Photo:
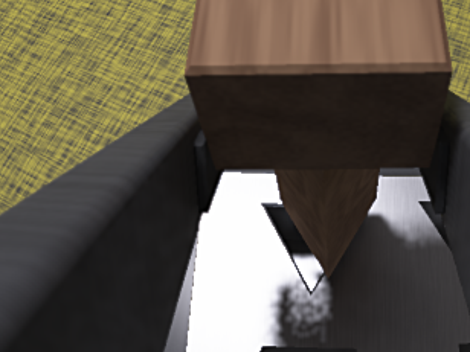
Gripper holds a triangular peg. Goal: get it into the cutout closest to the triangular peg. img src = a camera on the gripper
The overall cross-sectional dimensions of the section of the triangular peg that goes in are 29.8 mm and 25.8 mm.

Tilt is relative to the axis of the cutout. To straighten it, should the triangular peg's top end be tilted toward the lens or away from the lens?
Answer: Toward the lens, 2 degrees.

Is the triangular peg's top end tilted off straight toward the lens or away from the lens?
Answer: Away from the lens, 2 degrees.

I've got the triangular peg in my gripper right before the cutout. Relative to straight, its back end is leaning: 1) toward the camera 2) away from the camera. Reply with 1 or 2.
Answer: 2

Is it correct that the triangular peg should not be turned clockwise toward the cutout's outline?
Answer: No

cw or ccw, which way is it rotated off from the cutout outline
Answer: ccw

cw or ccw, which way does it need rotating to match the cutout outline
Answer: cw

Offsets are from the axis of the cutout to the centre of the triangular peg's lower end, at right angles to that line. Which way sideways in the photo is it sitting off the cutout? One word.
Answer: right

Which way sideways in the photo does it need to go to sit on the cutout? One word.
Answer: left

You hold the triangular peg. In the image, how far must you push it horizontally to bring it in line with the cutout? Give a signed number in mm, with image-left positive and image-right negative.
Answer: +4.7 mm
